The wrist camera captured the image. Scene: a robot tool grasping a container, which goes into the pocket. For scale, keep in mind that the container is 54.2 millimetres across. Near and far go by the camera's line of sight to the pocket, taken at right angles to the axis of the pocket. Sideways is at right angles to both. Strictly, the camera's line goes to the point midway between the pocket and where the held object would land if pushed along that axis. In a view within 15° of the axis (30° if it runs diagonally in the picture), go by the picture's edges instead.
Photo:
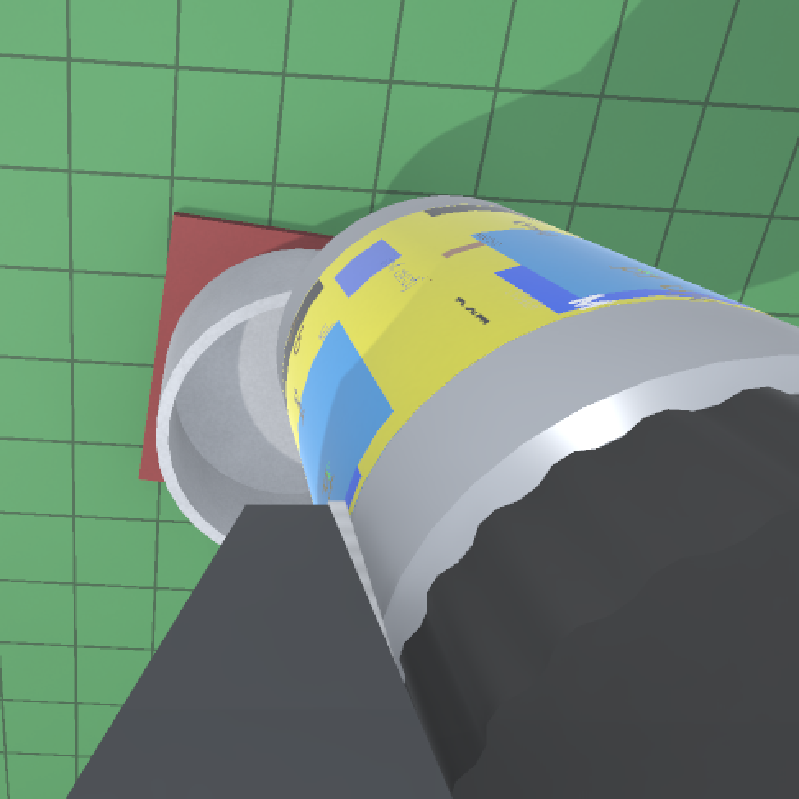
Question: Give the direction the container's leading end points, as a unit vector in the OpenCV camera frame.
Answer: [-0.02, -0.38, 0.92]
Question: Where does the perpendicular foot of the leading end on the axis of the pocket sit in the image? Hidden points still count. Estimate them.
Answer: [312, 441]
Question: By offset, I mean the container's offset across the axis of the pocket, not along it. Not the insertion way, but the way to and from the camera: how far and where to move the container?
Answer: 9 mm farther from the camera
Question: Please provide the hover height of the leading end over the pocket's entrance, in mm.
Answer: 1
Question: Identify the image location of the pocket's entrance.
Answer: [312, 439]
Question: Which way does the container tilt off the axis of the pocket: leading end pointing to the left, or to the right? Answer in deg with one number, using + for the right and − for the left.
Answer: -1
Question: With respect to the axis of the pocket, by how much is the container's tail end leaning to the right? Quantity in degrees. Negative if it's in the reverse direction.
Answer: 1
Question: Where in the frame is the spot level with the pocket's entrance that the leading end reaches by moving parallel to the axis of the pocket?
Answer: [422, 344]
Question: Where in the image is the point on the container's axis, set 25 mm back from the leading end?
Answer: [473, 403]
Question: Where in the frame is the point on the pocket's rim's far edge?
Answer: [367, 545]
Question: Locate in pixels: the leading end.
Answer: [423, 345]
